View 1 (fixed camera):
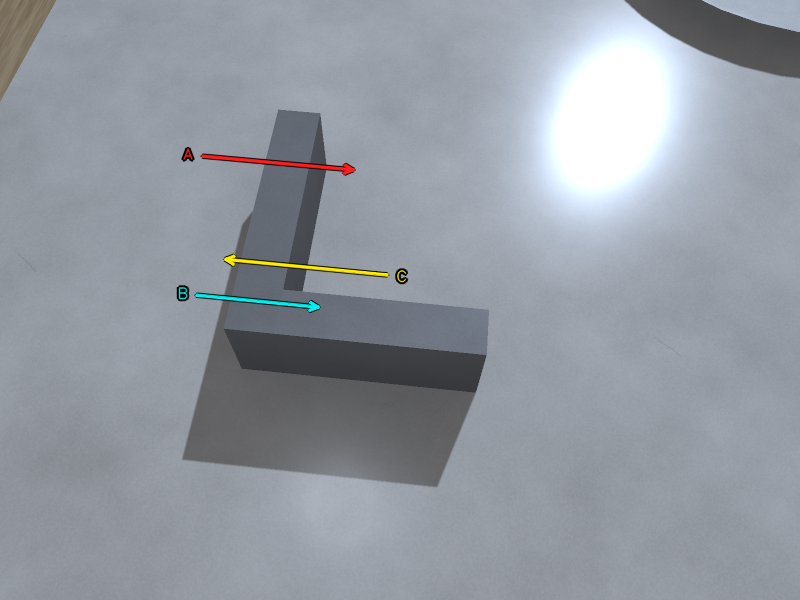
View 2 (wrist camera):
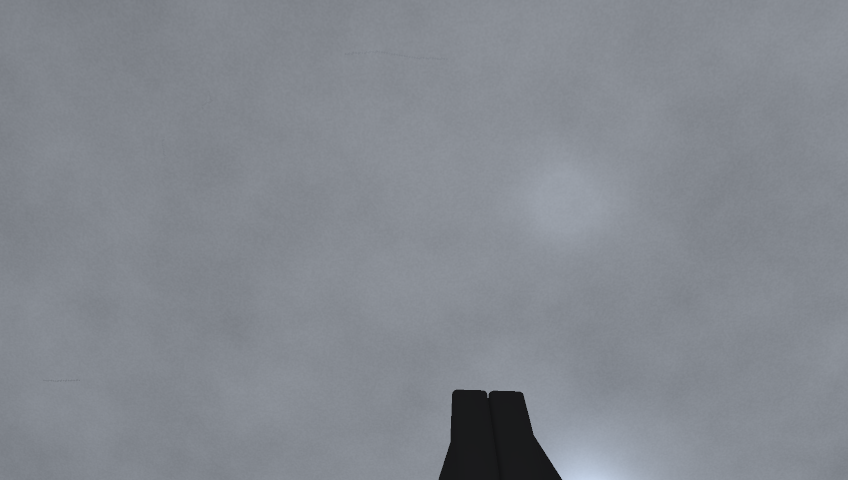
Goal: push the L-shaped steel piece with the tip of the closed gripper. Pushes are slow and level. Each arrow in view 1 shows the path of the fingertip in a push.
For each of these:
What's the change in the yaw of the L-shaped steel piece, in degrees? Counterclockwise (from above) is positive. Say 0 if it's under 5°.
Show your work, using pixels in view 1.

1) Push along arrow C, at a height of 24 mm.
Center of mass: (322, 279)
Path: (387, 274) to (225, 259)
The line of the push goes through the center of mass.
That leaves almost no lever to turn it.
Answer: 0
